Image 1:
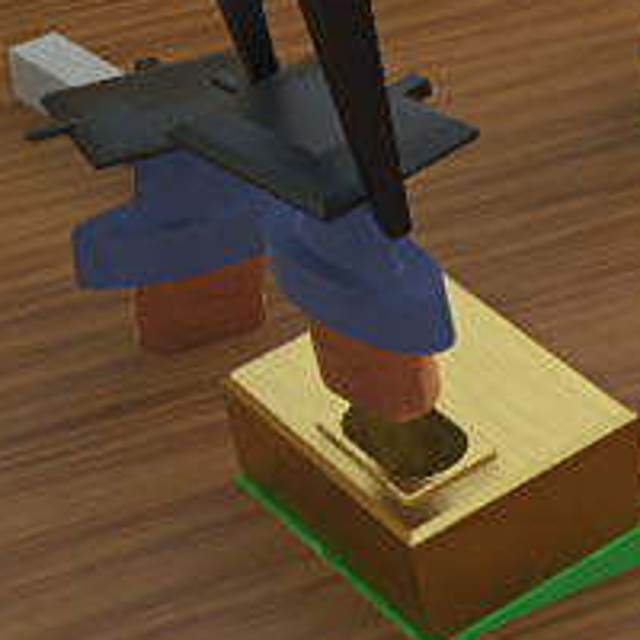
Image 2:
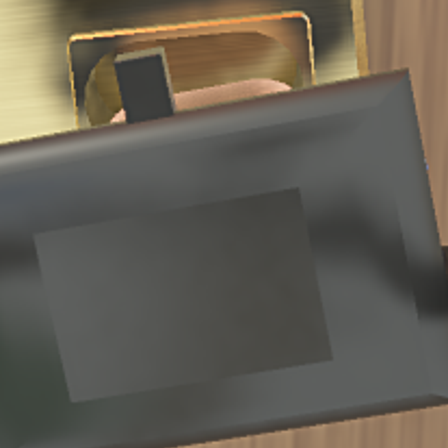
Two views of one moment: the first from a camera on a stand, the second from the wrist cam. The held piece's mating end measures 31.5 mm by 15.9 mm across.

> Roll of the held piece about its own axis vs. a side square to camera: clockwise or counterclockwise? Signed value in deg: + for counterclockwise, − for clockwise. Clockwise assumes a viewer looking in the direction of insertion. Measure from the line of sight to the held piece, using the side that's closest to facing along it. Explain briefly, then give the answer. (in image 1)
Across its leading end, its midline runs from [352, 404] to [411, 368]
Square to the camera, that would run from [345, 396] to [418, 376]
So it's rolled about 29° counterclockwise
=> 29
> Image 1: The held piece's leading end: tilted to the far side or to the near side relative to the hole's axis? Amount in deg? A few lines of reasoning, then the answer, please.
If it were straight, the held piece would be seen about 55° from end-on
It's seen about 57° from end-on
Its rear end leans 57 - 55 = 2° to the far side, so its leading end points to the near side
=> 2° to the near side
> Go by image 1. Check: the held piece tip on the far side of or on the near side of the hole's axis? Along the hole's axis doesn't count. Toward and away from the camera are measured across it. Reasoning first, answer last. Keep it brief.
Image 1: leading end at [382, 386], hole at [404, 433]
Image 2: leading end at [208, 139], hole at [194, 95]
Let g be the gap along the axis, d the offset away from image 1's camera, and s the offset to the right in image 1
s ≈ -2.3 mm
In image 1 it looks 10.3 mm out along the axis: 0.81 g + 0.59 d = 10.3
In image 2 it looks 2.4 mm across the axis (right is positive): -0.96 d + 0.26 s = 2.4
Solving: g = 15.0 mm, d = -3.1 mm
=> near side
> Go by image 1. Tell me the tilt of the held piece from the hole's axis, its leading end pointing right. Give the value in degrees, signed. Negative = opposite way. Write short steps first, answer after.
Leading end at [382, 386]
50 mm back along its center line: [331, 179]
If it were straight, that would be at [336, 183]
The difference has a component of 3.7 px left
At about 5.14 px/mm, that's 3.7 / 5.14 = 0.7 mm
Its rear end leans asin(0.7 / 50) = 1° that way, so its leading end points right
=> 1
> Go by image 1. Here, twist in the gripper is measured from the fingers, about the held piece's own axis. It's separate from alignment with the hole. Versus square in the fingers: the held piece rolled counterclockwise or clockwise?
counterclockwise
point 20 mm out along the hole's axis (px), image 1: [386, 355]
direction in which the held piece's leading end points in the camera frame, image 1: [0.14, 0.90, 0.42]
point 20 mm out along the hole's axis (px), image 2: [192, 126]
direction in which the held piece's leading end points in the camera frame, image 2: [0.09, -0.18, 0.98]
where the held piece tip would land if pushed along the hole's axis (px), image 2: [208, 115]
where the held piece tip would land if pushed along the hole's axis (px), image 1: [395, 445]
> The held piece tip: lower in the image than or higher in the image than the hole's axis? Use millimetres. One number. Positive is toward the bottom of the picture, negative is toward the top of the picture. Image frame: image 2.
3.1
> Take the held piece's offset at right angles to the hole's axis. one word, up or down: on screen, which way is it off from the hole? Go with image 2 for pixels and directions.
down
